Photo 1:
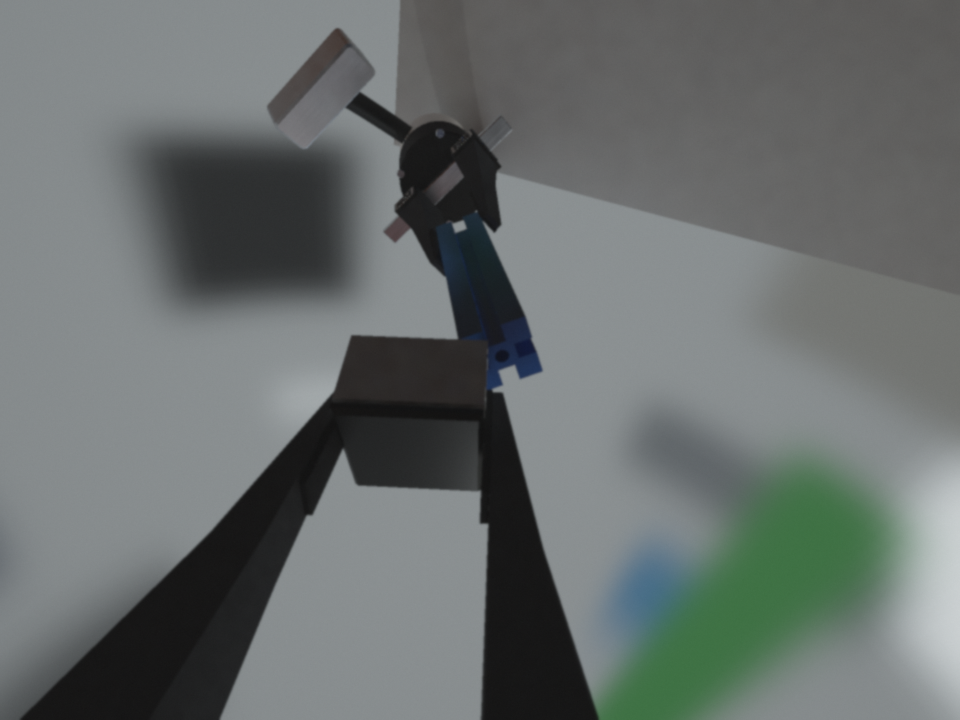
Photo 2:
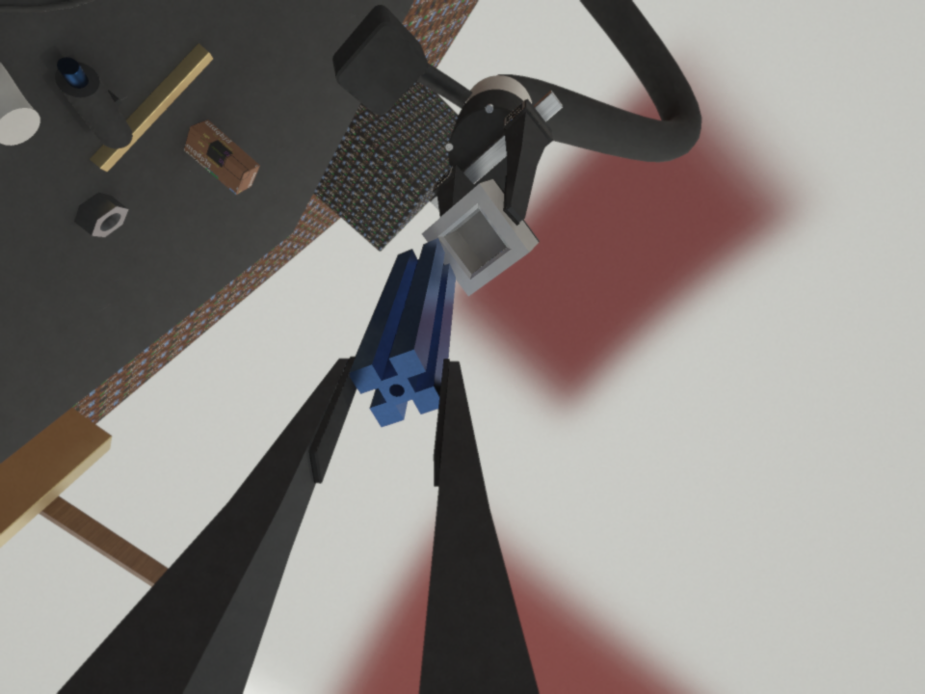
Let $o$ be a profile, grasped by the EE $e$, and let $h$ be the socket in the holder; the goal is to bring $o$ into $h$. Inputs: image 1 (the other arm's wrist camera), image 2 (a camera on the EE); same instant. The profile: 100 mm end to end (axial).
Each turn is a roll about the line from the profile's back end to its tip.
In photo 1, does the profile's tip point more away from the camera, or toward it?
Toward
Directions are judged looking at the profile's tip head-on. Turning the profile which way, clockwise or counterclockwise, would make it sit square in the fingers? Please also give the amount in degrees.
Counterclockwise, 24°
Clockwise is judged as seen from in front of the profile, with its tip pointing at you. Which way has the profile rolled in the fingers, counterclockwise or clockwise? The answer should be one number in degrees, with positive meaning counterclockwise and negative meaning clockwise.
-24
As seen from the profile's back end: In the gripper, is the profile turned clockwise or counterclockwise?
Counterclockwise
